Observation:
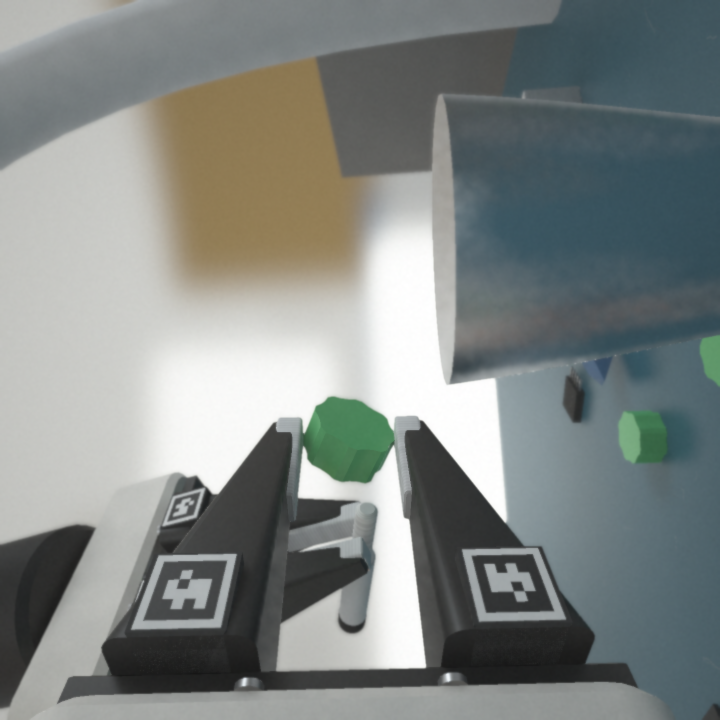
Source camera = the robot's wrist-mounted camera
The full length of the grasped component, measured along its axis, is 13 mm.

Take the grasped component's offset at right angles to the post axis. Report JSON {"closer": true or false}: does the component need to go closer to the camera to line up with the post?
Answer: {"closer": false}

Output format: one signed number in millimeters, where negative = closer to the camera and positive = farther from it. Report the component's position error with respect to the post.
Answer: -2

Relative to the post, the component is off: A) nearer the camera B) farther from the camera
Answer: A

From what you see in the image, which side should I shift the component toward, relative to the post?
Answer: The right

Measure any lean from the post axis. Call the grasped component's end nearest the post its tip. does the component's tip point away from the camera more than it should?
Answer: no

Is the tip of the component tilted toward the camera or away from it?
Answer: toward

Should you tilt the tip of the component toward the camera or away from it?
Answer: away

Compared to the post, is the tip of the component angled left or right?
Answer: Left.
